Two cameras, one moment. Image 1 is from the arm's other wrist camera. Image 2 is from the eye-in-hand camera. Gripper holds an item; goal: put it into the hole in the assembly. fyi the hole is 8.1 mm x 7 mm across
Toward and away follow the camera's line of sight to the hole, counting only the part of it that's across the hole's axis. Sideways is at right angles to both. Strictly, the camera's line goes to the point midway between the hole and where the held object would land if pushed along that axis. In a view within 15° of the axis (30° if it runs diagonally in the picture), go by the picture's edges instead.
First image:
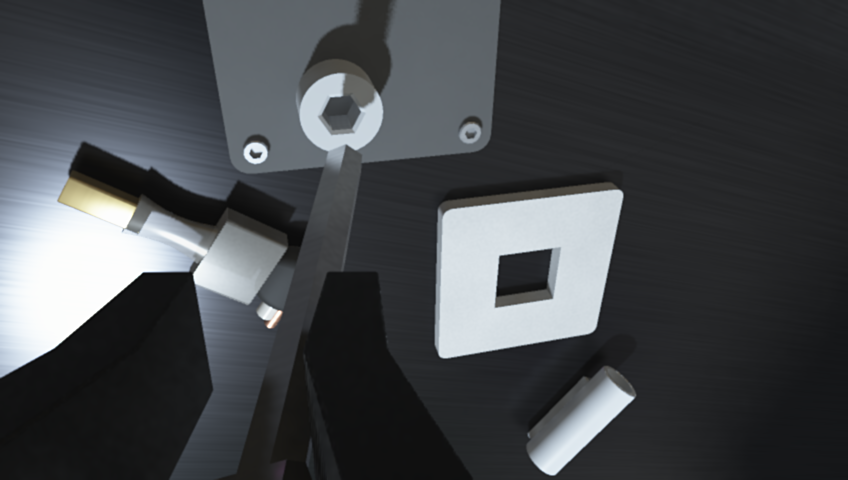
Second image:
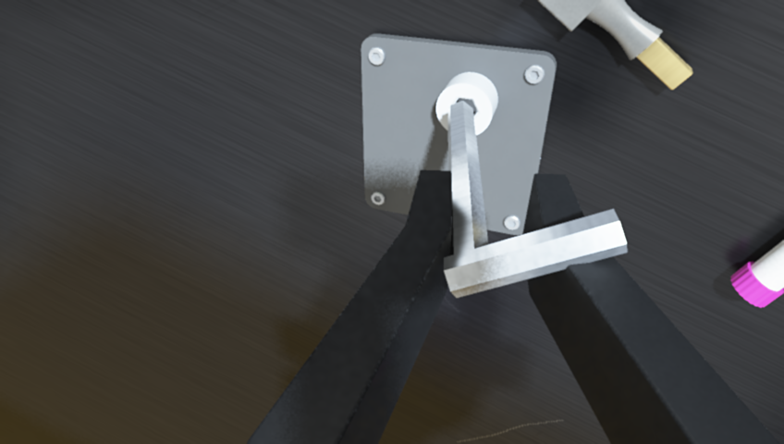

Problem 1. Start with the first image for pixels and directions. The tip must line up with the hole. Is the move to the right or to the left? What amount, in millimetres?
Right, 2.4 mm
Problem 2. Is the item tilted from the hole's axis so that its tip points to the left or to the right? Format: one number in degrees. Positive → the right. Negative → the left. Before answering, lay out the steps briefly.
Tip at (345, 160)
50 mm back along its center line: (301, 349)
If it were straight, that would be at (403, 332)
The difference has a component of 101.6 px to the left
At about 8.34 px/mm, that's 101.6 / 8.34 = 12.2 mm
Its rear end leans asin(12.2 / 50) = 14° that way, so its tip points to the right
So: +14
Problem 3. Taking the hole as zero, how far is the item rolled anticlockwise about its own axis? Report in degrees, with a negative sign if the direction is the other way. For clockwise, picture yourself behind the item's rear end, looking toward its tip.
+23
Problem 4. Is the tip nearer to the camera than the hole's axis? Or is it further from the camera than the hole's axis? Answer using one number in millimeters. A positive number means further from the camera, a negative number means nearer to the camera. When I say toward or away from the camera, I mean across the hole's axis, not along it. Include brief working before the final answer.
The first image: tip at (345, 160), hole at (341, 114)
The second image: tip at (460, 112), hole at (463, 110)
Let g be the gap along the axis, d the offset away from the first image's camera, and s the offset to the right in the first image
s ≈ -2.4 mm
In the first image it looks 8.1 mm out along the axis: 0.37 g + 0.93 d + 0.02 s = 8.1
In the second image it looks 0.8 mm out along the axis: 0.43 g - 0.71 d + 0.56 s = 0.8
Solving: g = 11.7 mm, d = 4.1 mm
So: +4.1
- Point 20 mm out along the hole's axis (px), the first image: (357, 156)
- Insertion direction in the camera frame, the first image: [-0.25, -0.52, 0.82]
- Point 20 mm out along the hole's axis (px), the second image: (447, 140)
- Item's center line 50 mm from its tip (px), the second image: (466, 208)
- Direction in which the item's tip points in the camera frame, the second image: [0.08, -0.54, 0.84]
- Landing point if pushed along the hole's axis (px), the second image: (469, 96)
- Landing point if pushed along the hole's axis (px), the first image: (337, 136)
